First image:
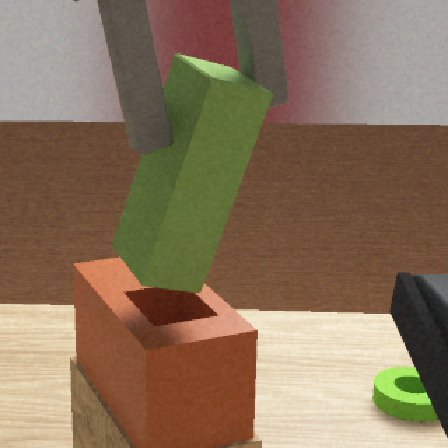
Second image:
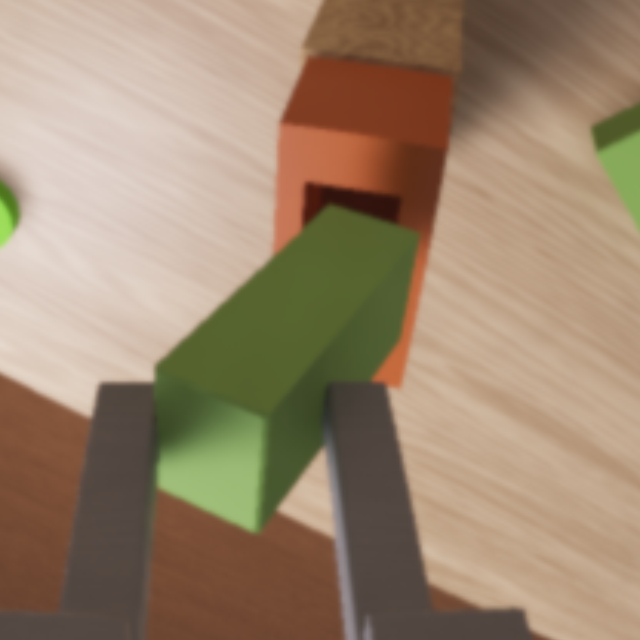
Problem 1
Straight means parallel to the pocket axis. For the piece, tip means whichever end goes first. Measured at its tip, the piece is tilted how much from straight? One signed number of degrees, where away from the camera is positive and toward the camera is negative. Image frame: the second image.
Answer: +5.2°
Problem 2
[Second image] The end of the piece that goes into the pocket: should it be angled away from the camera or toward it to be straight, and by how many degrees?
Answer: Toward the camera, 5.2°
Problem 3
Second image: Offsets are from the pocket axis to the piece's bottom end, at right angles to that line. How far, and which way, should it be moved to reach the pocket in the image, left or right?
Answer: 6 mm left
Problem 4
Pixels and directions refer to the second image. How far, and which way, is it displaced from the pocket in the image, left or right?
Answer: 6 mm right
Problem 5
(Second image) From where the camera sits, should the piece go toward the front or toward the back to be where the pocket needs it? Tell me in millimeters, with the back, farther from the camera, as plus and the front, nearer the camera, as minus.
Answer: +3 mm
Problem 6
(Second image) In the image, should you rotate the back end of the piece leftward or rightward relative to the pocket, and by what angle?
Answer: Rightward, 17.2°
